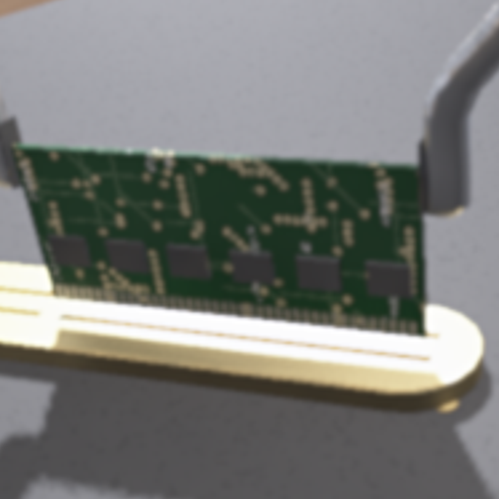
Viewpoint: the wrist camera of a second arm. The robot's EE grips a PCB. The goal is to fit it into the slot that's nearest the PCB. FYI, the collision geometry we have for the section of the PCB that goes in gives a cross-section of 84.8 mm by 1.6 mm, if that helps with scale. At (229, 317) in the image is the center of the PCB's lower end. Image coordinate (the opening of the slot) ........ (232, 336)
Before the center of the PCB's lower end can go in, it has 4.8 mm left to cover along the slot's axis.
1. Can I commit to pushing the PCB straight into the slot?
Yes. It's lined up and straight, so guide it straight in.
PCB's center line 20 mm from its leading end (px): (215, 231)
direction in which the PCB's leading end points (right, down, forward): [0.08, 0.86, 0.50]
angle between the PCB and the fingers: 0.0°
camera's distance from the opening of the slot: 19.2 cm
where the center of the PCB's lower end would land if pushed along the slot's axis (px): (232, 336)
